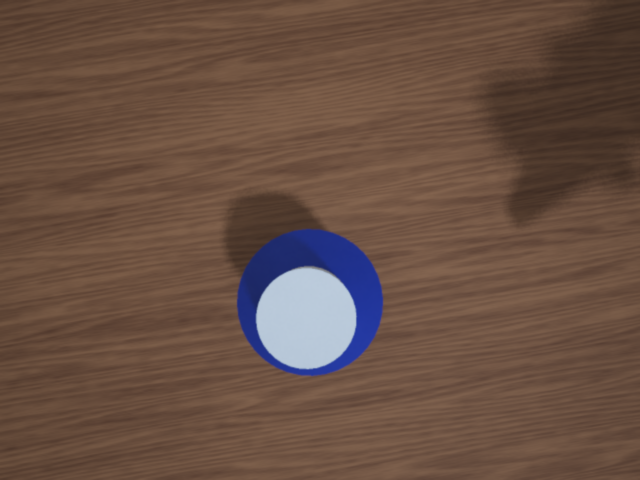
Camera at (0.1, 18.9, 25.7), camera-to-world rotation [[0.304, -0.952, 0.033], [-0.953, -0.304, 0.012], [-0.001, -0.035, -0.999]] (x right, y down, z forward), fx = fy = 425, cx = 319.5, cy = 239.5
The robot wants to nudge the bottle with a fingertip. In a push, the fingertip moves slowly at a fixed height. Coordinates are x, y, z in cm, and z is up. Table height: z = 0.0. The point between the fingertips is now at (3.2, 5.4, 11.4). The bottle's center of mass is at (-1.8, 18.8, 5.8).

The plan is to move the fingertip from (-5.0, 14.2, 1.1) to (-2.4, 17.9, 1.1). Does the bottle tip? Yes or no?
No
